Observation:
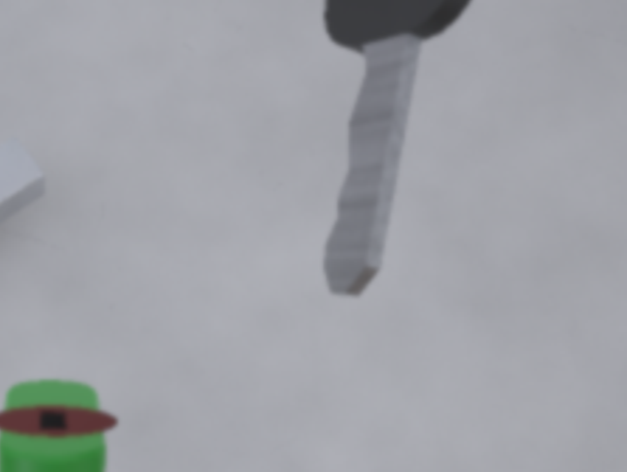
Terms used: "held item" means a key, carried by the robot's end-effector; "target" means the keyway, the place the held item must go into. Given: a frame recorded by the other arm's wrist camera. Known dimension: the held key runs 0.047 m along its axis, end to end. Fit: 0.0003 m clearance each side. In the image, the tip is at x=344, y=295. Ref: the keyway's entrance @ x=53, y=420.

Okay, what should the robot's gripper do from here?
Tilt the key's rear end 6 deg to the left and 14 deg toward the viewer, pivoting on its tip. Twist it 28 deg clockwise, as seen from its rear end. Shift the key 29.7 mm to the left and 18.3 mm toward the viewer. Then push it straight in.
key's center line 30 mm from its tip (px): x=393, y=17
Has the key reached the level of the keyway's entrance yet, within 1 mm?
no
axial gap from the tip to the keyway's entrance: 11.0 mm
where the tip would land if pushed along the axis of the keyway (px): x=335, y=392
